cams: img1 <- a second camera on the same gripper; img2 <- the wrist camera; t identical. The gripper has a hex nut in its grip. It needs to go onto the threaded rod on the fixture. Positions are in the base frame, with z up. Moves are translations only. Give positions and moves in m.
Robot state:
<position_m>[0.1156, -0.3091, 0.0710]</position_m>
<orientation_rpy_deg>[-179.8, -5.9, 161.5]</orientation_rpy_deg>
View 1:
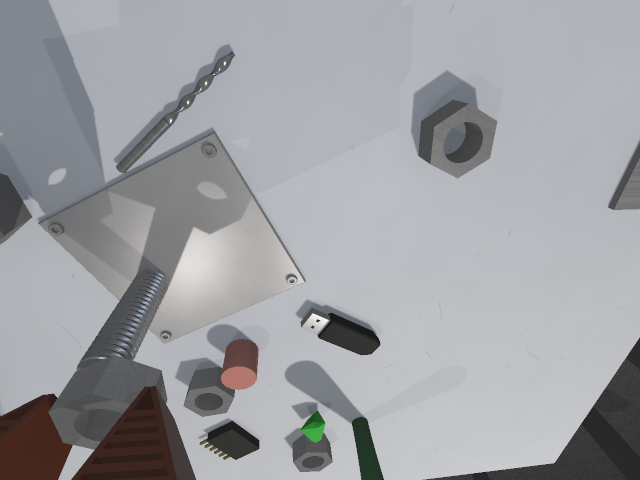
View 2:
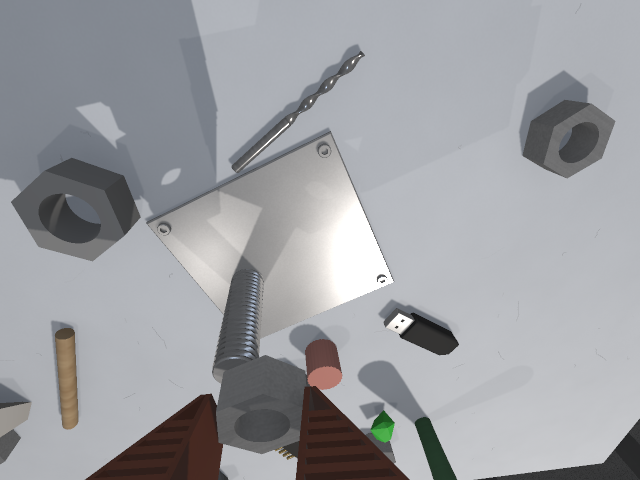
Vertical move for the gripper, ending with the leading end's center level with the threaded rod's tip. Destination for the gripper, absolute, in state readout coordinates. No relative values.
[0.1156, -0.3091, 0.0641]
